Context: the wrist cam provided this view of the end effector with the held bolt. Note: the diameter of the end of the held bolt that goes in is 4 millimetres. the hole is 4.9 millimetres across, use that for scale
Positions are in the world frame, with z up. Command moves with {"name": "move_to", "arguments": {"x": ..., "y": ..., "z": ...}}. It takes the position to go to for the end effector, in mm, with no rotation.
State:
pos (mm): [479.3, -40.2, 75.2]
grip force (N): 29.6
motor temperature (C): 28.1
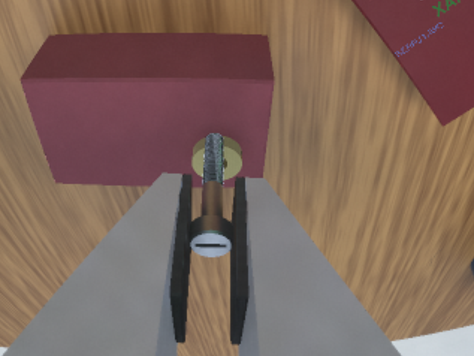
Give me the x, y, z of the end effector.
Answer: [479.3, -40.2, 75.2]
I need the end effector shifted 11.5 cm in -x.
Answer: {"name": "move_to", "arguments": {"x": 364.3, "y": -40.2, "z": 75.2}}
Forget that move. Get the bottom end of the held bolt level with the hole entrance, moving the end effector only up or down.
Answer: {"name": "move_to", "arguments": {"x": 479.3, "y": -40.2, "z": 73.7}}
